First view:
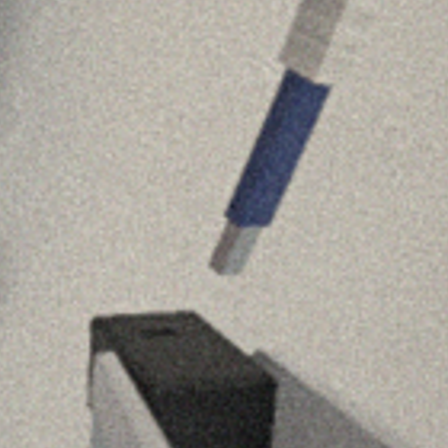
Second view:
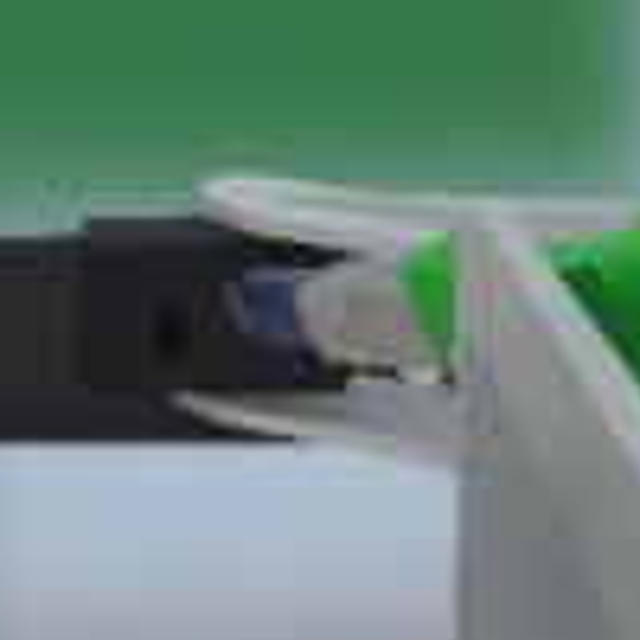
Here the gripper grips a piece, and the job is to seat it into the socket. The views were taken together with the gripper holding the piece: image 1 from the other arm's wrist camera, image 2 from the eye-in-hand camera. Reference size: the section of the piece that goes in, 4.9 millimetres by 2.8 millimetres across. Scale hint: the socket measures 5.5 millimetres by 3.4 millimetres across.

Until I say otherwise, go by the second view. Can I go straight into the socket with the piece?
Not yet. Swing the piece's back end 16° left and 15° farther from the camera, pivoting on its tip. Twist it 27° clockwise, as seen from its back end. Shift the piece 7.8 mm left and 6.7 mm farther from the camera. Then guide it straight in.

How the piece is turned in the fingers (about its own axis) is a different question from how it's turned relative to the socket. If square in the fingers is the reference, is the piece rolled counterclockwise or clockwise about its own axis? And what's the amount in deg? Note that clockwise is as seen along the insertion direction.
Can't tell exactly from this view: somewhere between 2° counterclockwise and 38° counterclockwise. A closer look or another angle would help.
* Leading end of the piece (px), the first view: (224, 270)
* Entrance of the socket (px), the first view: (158, 332)
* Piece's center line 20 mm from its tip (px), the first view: (279, 146)
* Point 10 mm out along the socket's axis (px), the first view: (162, 269)
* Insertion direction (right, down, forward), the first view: [-0.01, 0.97, 0.24]
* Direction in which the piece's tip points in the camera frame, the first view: [-0.29, 0.84, 0.45]
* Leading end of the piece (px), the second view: (240, 304)
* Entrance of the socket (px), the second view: (172, 333)
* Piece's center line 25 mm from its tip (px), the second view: (315, 308)
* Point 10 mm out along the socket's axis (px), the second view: (170, 358)
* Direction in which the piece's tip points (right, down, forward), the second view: [-0.27, 0.14, 0.95]
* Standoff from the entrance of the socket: 11.6 mm
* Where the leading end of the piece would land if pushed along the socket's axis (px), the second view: (238, 278)
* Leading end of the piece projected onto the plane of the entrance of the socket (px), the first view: (218, 346)
